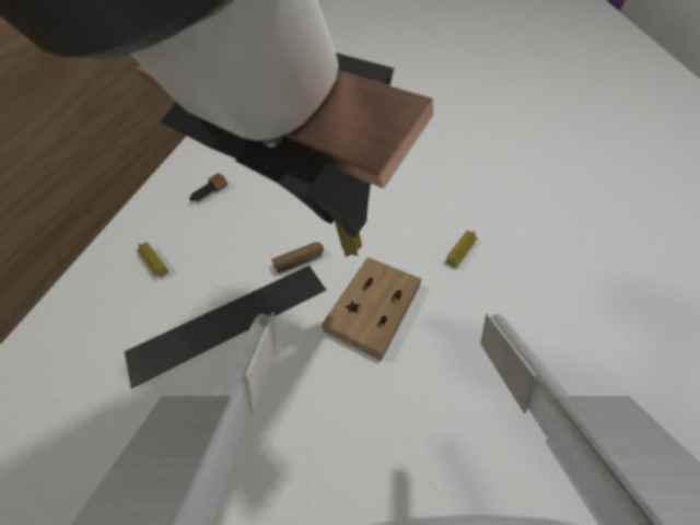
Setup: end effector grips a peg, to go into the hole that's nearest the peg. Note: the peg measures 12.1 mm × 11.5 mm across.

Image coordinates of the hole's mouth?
[352, 307]
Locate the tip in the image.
[351, 250]
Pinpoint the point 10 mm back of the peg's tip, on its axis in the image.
[349, 238]
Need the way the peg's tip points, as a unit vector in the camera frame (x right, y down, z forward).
[0.16, 0.58, 0.80]
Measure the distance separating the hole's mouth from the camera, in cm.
23.6 cm
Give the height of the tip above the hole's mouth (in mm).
63.6 mm
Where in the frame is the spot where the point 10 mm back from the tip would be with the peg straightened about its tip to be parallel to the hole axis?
[351, 237]
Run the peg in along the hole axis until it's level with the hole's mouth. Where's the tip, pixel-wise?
[353, 309]
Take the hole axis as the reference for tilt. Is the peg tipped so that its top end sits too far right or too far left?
left
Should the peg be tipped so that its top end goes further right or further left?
right
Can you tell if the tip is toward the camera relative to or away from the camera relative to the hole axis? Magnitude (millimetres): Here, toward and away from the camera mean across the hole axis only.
Toward, 1.2 mm
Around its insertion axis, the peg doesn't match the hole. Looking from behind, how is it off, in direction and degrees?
Clockwise by 8.6°
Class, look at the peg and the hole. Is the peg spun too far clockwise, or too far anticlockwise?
clockwise
